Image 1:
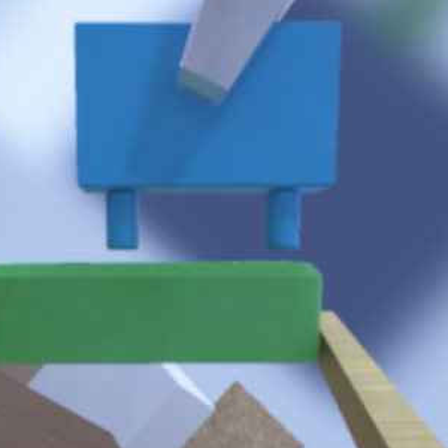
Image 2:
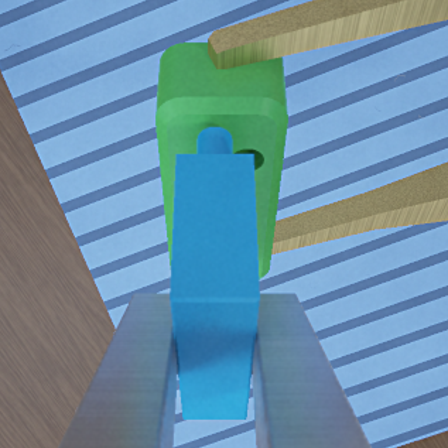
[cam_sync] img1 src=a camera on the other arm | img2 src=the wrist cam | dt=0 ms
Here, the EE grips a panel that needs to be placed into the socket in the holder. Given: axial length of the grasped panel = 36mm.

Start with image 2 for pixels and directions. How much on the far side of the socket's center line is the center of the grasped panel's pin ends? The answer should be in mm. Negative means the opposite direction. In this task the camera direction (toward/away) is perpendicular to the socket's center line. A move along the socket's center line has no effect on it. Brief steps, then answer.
Image 2: leading end at (214, 191), socket at (244, 209)
Image 1: leading end at (202, 249), socket at (156, 263)
Let g be the gap along the axis, d the offset away from image 2's camera, and s the offset to the right in image 2
s ≈ -5.6 mm
In image 2 it looks -3.6 mm out along the axis: 0.78 g + 0.62 d + 0.02 s = -3.6
In image 1 it looks 8.1 mm across the axis (right is positive): -1.0 d + 0.05 s = 8.1
Solving: g = 2.2 mm, d = -8.4 mm
=> -8.4
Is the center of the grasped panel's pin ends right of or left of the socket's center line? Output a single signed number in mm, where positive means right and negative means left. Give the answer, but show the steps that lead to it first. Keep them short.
Leading end at (214, 191), socket at (244, 209)
Gap along the axis ≈ 2.2 mm
Pushed straight in, it lands at (214, 182)
Its miss has a component of 29.2 px left
Scale that way ≈ 5.21 px/mm
Offset = 29.2 / 5.21 = 5.6 mm
=> -5.6
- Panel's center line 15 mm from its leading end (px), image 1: (203, 162)
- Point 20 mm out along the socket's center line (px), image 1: (156, 139)
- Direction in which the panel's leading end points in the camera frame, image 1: [0.00, 0.99, 0.14]
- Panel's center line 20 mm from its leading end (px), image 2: (214, 282)
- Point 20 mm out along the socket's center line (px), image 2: (247, 296)
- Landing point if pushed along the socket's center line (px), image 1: (202, 262)
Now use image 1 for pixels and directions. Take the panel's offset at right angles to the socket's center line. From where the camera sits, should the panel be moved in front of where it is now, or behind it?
in front
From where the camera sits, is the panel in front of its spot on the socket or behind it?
behind
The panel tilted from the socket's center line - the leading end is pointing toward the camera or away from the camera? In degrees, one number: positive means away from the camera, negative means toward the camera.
0
